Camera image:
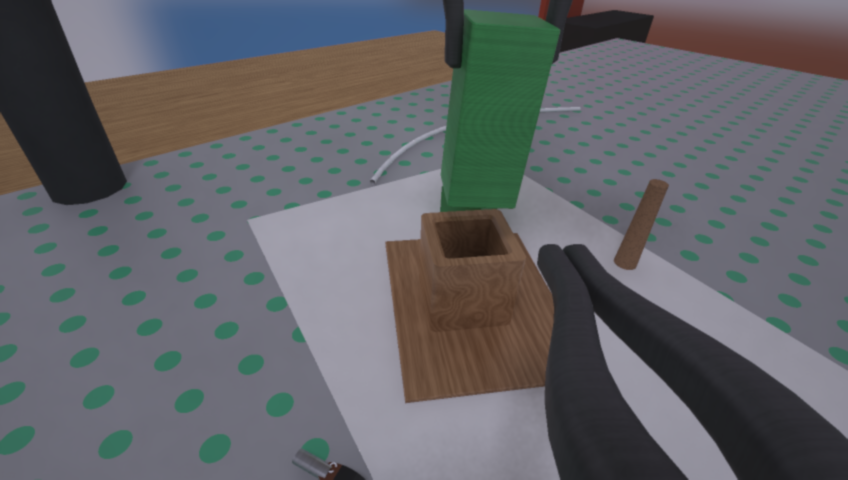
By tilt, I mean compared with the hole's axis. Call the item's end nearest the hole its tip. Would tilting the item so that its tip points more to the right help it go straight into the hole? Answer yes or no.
yes
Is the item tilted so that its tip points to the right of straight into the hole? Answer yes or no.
no
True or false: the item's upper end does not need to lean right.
true
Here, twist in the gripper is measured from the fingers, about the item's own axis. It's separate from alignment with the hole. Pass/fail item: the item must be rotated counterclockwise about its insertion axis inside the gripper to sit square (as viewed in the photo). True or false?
True
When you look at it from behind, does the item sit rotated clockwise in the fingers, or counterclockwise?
clockwise
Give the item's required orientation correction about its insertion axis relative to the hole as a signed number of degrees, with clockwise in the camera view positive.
-4.2°
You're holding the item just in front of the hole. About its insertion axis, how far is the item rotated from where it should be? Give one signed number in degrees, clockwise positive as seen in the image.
+4.2°
